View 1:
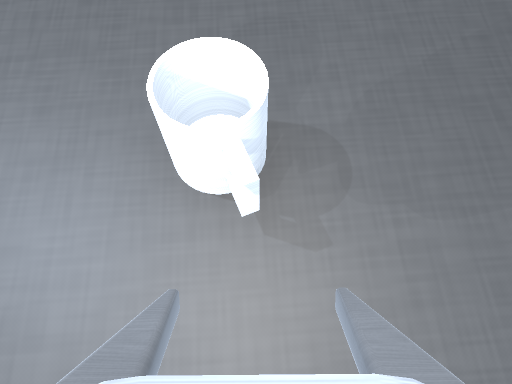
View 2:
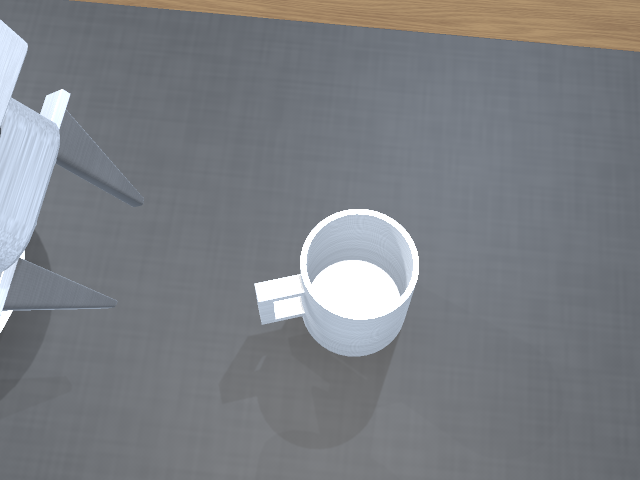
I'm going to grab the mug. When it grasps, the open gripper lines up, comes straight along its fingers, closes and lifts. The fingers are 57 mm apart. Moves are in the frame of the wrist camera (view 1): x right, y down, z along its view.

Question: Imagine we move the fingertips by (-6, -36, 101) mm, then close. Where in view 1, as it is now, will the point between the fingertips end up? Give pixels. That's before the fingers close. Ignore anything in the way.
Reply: (247, 196)

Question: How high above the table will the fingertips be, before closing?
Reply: 32 mm

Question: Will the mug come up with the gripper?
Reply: Yes.
